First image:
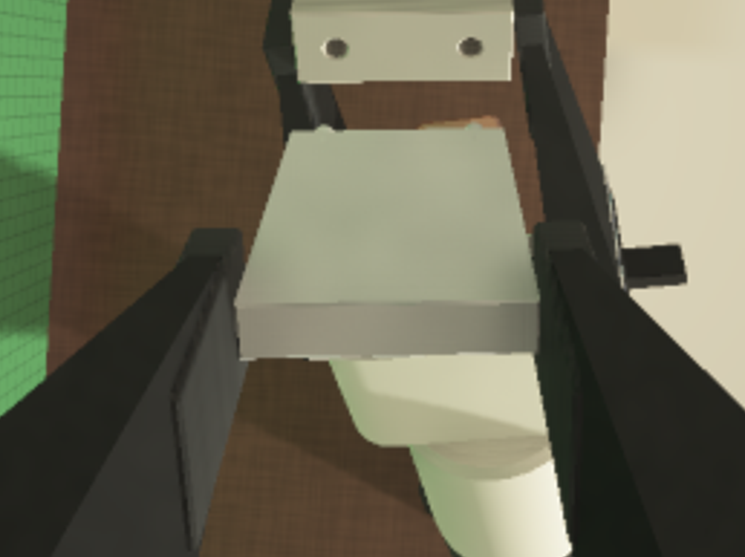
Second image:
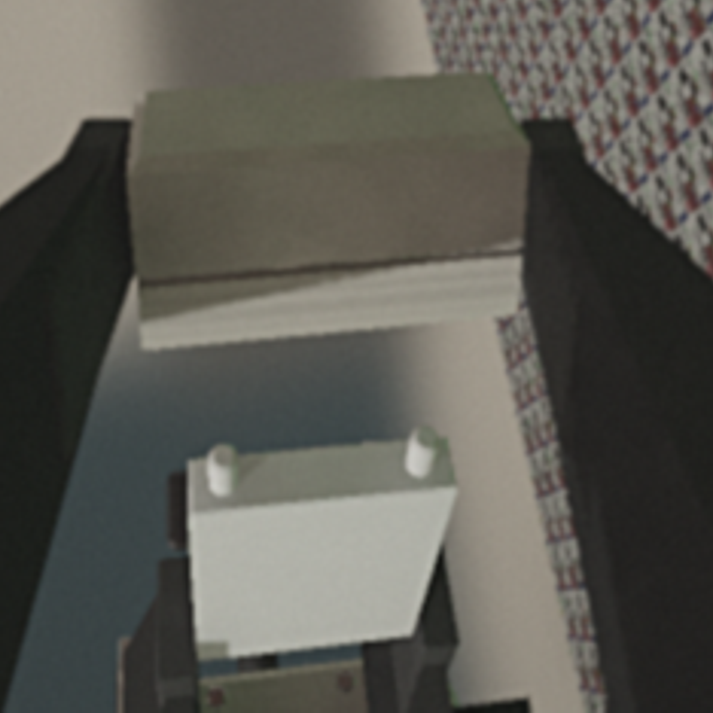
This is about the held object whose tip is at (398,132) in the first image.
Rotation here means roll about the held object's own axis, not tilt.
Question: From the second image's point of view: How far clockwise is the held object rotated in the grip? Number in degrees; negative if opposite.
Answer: 0
